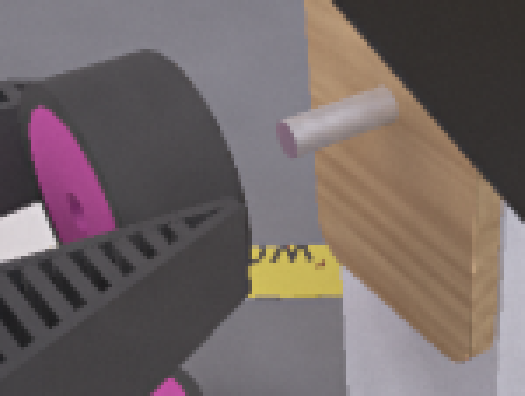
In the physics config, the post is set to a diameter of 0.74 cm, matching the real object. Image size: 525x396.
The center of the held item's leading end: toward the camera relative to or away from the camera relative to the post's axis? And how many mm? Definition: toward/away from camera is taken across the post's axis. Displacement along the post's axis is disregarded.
0 mm
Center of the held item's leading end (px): [189, 174]
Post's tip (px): [287, 139]
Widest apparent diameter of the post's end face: 40 px
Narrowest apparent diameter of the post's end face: 16 px
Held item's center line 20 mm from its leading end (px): [86, 210]
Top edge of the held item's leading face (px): [142, 50]
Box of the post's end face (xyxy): [276, 120, 297, 158]
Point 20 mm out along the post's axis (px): [192, 173]
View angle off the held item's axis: 70°
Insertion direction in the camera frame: [0.80, -0.38, 0.46]
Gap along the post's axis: 20 mm
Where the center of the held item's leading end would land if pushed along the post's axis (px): [287, 139]
